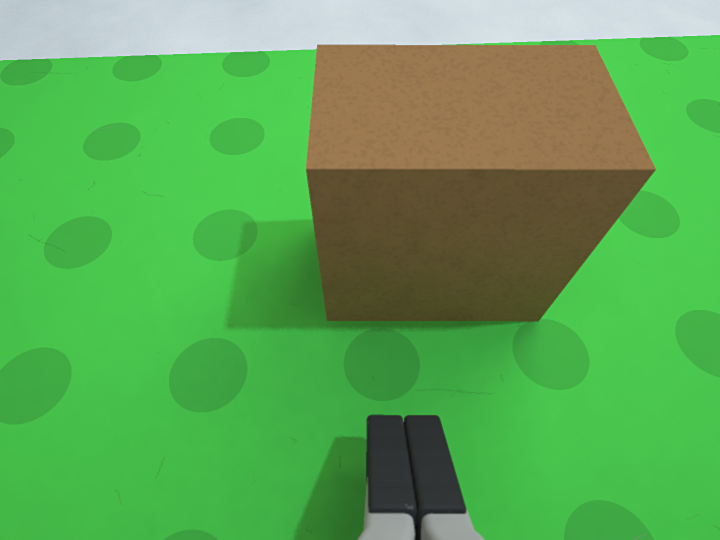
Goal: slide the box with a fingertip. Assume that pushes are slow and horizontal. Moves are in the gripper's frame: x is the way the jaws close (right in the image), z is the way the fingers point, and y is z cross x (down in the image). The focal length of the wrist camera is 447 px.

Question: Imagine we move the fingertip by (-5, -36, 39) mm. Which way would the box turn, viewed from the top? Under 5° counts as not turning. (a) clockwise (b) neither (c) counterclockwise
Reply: a

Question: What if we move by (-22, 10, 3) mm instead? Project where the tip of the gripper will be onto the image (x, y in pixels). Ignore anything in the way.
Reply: (311, 472)

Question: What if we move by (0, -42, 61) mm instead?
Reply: (390, 223)
